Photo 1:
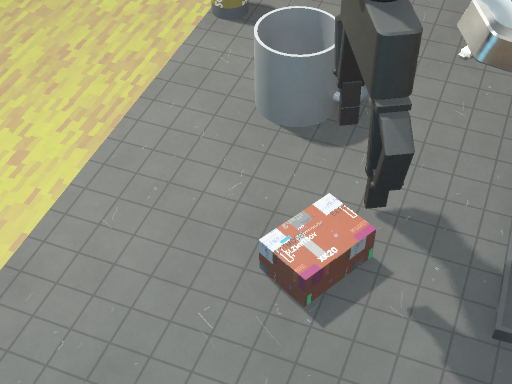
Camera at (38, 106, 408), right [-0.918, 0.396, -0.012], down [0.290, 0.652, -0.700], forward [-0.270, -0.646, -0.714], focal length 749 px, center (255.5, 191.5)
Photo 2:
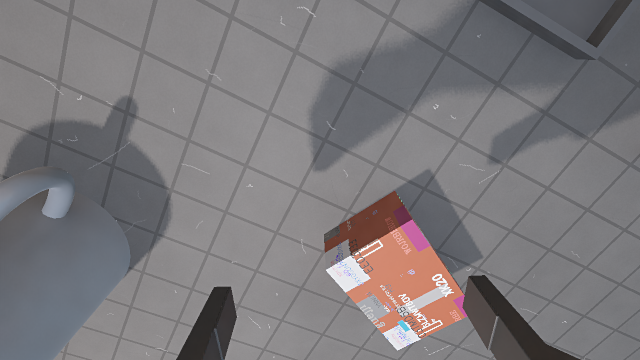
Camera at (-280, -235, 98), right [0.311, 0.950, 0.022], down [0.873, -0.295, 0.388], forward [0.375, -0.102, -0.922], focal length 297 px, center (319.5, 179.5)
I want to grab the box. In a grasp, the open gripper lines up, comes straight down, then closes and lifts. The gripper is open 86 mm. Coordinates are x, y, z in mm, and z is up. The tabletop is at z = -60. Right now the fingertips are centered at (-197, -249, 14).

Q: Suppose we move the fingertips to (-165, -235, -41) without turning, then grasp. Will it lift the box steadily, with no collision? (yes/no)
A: yes

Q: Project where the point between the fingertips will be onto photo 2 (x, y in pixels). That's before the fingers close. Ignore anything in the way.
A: (376, 259)

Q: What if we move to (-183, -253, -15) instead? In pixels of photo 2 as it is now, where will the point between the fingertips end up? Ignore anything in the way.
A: (343, 275)

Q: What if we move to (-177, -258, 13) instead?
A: (342, 337)
